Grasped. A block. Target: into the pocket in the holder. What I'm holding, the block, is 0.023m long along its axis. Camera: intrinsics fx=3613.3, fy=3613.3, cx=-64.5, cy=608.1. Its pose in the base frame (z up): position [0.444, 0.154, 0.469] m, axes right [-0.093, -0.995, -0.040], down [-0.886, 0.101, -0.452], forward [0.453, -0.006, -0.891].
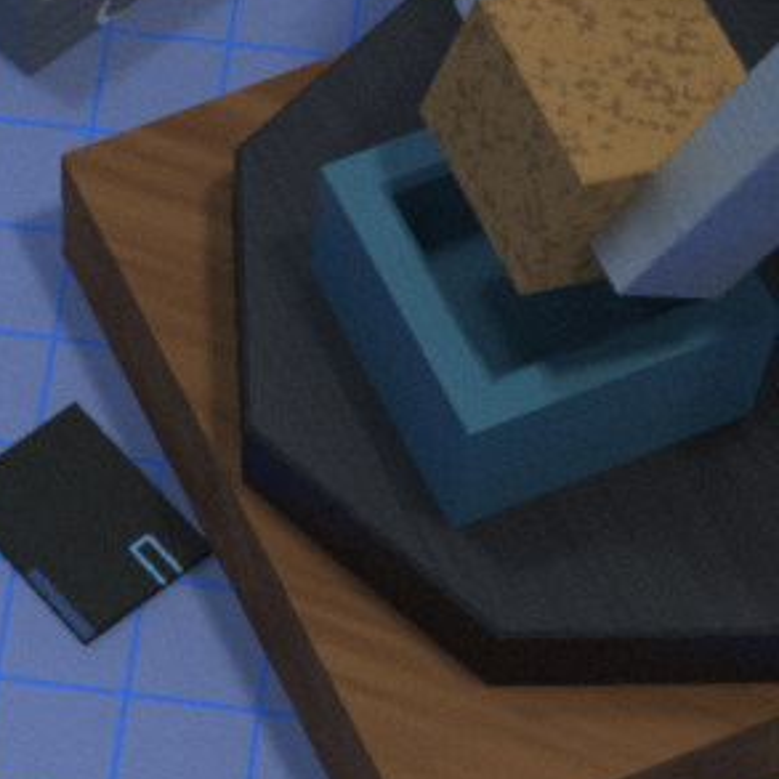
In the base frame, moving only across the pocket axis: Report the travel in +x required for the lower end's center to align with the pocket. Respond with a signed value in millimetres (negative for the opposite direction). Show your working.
Move right ≈ -1.1 mm, along [-0.33, -0.94, 0.00]
Move away from the camera ≈ -0.7 mm, along [0.94, -0.33, 0.00]
x: -1.1 × -0.33 + -0.7 × 0.94 = -0.3 mm
So: -0.3

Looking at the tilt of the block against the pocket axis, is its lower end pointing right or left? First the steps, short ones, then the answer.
Lower end at [568, 184]
20 mm back along its center line: [626, 82]
If it were straight, that would be at [587, 93]
The difference has a component of 36.4 px right
At about 8.28 px/mm, that's 36.4 / 8.28 = 4.4 mm
Its top leans asin(4.4 / 20) = 13° that way, so its lower end points left
So: Left

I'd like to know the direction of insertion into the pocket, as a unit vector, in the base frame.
[0.00, 0.00, -1.00]

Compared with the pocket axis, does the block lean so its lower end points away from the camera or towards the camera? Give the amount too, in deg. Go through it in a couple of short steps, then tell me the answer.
Lower end at [568, 184]
20 mm back along its center line: [626, 82]
If it were straight, that would be at [587, 93]
The difference has a component of 21.1 px away from the camera
At about 6.74 px/mm, that's 21.1 / 6.74 = 3.1 mm
Its top leans asin(3.1 / 20) = 9° that way, so its lower end points towards the camera
So: Towards, 9 degrees

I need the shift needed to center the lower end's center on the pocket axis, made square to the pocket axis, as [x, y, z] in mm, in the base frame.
[-0.3, 1.3, 0.0]
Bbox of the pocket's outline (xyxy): [390, 111, 708, 373]
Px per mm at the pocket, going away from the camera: 6.5
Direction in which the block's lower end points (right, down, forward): [-0.21, 0.53, 0.82]
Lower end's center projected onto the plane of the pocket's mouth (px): [557, 236]
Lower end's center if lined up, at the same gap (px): [558, 187]
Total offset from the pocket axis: 1.3 mm
